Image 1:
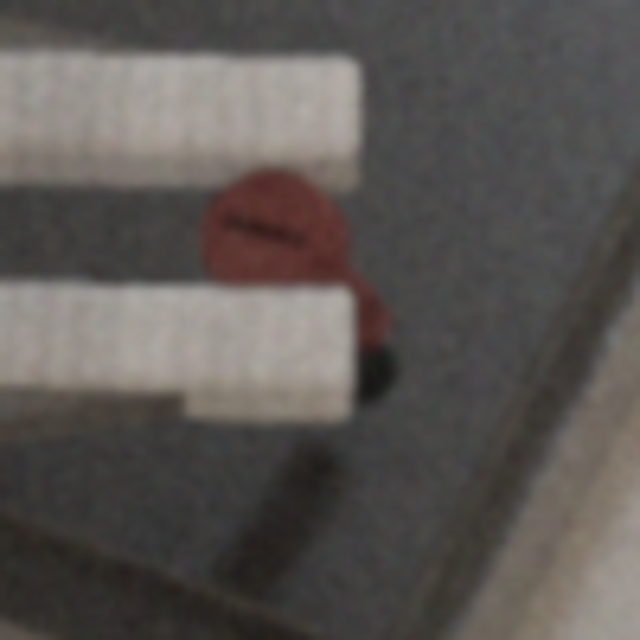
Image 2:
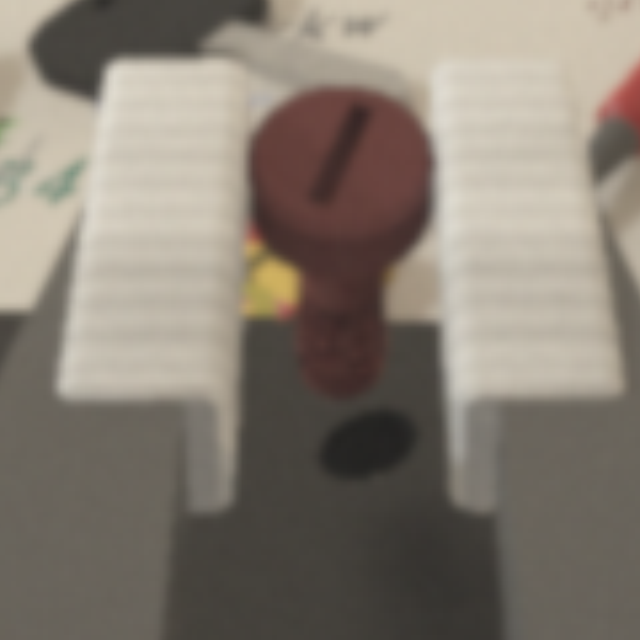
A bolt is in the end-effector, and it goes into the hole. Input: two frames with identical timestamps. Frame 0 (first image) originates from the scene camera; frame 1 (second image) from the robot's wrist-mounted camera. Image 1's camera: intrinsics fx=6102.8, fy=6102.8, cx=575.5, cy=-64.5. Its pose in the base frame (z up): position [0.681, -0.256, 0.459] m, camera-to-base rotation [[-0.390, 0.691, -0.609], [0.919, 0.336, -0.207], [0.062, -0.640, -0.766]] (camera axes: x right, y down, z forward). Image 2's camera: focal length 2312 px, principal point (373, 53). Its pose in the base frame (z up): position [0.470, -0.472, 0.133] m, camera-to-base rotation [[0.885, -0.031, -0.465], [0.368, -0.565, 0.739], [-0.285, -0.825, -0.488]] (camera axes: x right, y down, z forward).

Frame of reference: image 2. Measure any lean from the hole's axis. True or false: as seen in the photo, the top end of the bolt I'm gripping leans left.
False
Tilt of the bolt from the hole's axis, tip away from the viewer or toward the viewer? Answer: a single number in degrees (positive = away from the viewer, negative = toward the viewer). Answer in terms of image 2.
24
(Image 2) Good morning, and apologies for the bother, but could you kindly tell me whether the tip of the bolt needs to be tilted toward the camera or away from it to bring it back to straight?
Toward
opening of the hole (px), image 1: (356, 371)
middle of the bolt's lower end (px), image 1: (358, 323)
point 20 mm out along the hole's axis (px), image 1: (365, 230)
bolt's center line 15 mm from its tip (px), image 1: (299, 265)
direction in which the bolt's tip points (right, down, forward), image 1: [0.30, 0.38, 0.88]
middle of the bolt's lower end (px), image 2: (341, 363)
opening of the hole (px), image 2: (368, 444)
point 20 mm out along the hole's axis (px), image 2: (279, 214)
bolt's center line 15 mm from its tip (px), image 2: (341, 237)
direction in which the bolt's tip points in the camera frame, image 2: [-0.01, 0.63, 0.78]
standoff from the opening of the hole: 7.3 mm
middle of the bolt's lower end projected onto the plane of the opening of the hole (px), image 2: (372, 444)
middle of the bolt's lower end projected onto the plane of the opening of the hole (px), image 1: (355, 374)
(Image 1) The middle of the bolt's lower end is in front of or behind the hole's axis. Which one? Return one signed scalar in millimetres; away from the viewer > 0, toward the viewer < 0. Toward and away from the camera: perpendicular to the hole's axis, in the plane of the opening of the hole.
-0.3
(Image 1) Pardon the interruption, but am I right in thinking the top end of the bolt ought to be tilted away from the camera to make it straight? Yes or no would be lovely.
Yes
